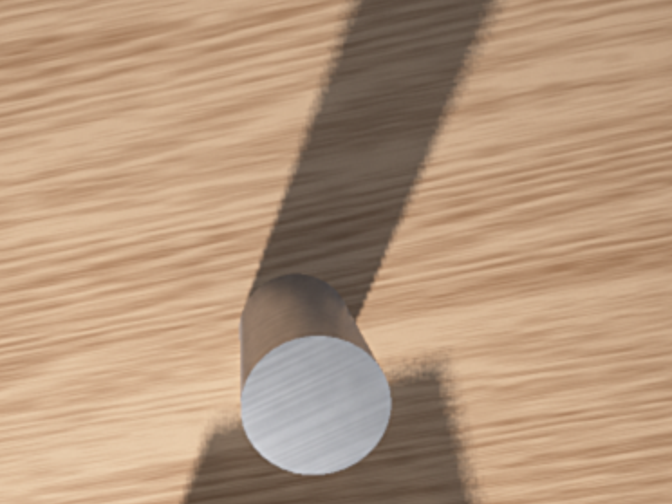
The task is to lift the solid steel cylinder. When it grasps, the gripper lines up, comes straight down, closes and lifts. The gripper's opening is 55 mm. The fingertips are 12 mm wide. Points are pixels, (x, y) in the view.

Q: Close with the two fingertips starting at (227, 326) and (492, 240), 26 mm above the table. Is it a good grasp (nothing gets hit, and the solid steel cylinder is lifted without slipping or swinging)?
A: No
